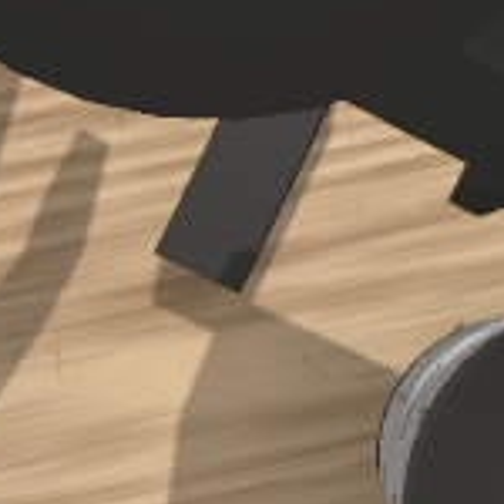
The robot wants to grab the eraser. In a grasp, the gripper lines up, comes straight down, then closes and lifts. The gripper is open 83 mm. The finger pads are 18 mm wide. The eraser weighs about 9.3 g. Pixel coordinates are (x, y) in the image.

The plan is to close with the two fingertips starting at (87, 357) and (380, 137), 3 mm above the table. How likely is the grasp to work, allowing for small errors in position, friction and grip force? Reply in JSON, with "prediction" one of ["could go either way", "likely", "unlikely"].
{"prediction": "could go either way"}
